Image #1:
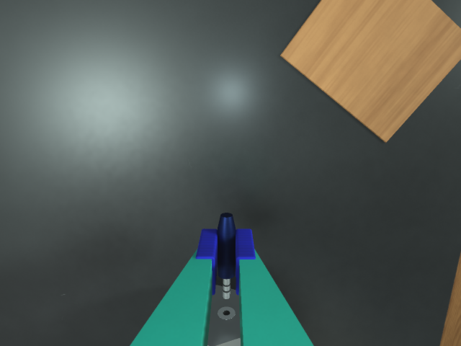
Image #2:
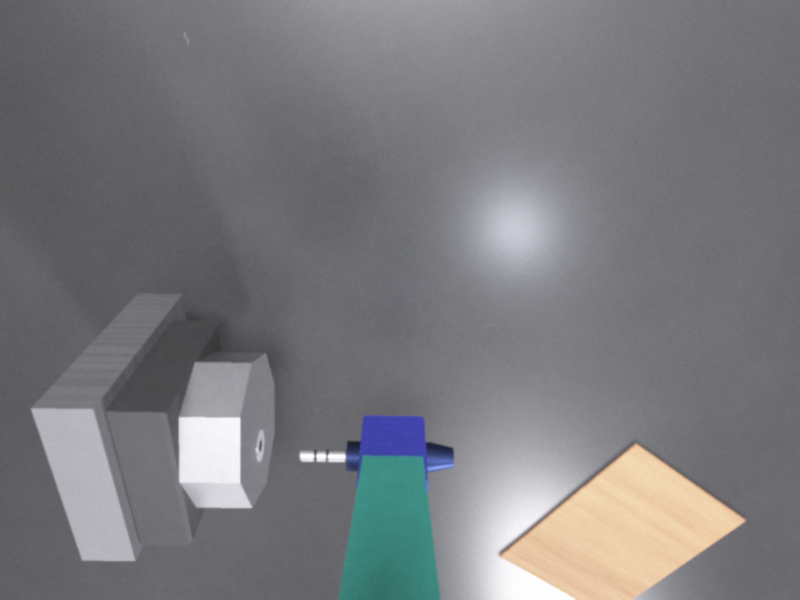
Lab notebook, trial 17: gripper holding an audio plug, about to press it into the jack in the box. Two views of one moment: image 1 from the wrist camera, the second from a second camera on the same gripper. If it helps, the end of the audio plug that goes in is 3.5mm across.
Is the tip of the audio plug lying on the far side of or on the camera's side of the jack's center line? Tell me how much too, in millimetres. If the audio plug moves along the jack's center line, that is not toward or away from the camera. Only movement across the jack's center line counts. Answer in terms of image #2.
camera's side, 2.9 mm

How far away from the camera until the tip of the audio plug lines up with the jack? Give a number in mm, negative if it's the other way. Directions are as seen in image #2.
2.9
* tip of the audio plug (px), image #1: [226, 297]
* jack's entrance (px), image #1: [226, 312]
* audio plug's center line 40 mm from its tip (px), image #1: [226, 226]
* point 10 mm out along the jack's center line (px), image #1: [226, 297]
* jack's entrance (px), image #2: [260, 445]
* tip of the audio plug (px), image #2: [300, 455]
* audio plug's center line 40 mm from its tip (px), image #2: [434, 457]
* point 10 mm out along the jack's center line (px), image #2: [293, 446]
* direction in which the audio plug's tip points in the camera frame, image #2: [-1.00, -0.01, 0.00]
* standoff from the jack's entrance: 12.7 mm
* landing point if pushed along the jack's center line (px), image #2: [257, 454]
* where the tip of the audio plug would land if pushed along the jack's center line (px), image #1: [226, 318]
